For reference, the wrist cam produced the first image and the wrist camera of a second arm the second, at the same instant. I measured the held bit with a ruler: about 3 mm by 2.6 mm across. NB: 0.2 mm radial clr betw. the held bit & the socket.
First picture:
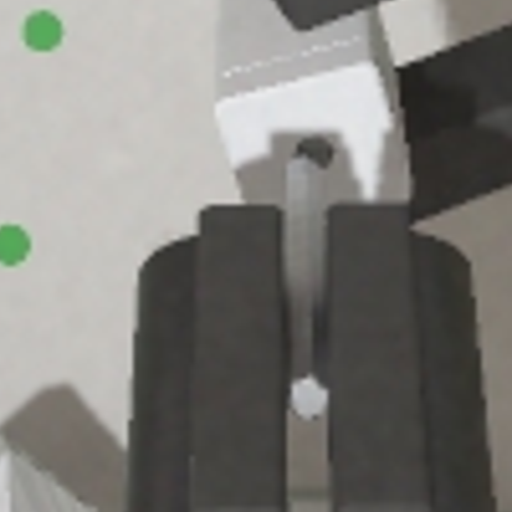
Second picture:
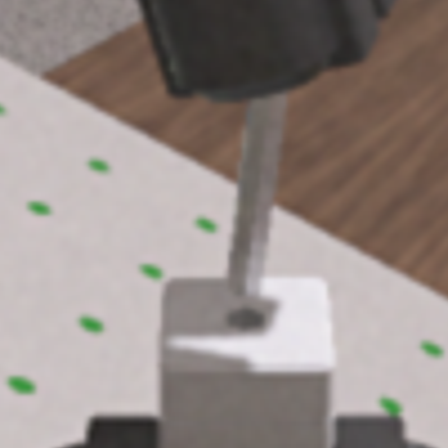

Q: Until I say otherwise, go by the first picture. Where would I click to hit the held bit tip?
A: [301, 172]
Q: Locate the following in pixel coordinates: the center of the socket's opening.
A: [314, 154]
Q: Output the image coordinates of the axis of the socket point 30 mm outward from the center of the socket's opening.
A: [328, 372]
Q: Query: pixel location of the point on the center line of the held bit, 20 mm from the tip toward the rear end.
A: [304, 284]
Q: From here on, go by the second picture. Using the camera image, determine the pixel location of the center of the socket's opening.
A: [245, 318]
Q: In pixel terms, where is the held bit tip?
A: [243, 287]
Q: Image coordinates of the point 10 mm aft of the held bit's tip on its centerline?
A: [258, 171]
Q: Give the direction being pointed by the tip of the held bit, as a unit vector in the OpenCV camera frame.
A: [-0.11, 0.92, 0.37]
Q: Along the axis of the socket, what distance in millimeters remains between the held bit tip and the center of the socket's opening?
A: 2 mm
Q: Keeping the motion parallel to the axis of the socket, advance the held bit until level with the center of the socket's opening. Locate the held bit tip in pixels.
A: [243, 311]
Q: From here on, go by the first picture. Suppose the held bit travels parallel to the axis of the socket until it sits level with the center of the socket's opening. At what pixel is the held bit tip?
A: [300, 159]
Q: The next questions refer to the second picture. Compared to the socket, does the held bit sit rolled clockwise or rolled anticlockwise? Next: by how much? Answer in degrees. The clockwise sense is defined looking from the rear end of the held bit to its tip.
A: Hard to tell from this view: probably between 13.0° clockwise and 20.0° anticlockwise. I'd look again from closer, or from another side.
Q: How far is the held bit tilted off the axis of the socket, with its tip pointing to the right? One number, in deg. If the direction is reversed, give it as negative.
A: -6.5
